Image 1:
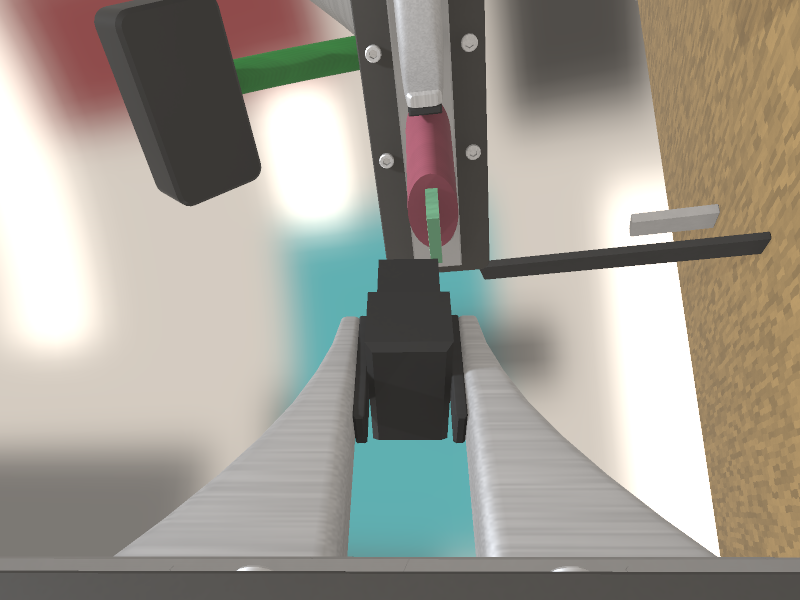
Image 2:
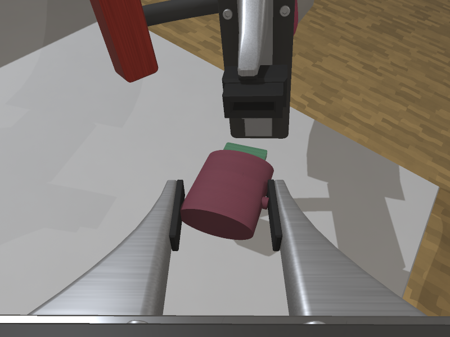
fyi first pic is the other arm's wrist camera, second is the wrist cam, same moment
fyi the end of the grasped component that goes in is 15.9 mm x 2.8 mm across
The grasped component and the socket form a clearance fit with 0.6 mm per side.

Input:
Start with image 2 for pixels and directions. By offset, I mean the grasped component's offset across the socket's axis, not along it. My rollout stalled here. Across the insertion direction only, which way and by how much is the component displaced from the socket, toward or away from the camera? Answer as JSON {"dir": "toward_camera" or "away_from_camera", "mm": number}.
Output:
{"dir": "away_from_camera", "mm": 6}
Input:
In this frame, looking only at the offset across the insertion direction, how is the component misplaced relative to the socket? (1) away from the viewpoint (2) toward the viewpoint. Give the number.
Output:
1
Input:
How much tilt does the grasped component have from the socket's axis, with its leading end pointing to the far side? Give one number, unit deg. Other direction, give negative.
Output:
-1
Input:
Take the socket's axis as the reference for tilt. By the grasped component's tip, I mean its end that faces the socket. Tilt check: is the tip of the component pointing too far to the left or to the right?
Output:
right
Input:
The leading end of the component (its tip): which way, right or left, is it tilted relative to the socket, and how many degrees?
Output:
Right, 10°
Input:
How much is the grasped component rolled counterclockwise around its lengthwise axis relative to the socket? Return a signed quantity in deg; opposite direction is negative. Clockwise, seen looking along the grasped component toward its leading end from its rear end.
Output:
-5
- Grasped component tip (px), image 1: (435, 242)
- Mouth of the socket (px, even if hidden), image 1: (408, 304)
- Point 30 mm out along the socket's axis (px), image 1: (407, 217)
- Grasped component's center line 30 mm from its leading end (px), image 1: (429, 153)
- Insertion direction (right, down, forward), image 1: [-0.01, 0.69, -0.72]
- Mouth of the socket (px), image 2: (252, 107)
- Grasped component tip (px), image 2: (247, 148)
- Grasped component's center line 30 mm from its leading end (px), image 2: (221, 206)
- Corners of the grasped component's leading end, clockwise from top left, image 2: (228, 142), (266, 150), (266, 155), (228, 147)
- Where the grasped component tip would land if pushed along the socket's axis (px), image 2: (251, 119)
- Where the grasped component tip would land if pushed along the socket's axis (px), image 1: (438, 300)
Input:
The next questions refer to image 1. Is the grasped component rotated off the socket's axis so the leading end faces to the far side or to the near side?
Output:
Far side
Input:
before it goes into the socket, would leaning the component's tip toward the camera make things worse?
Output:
no
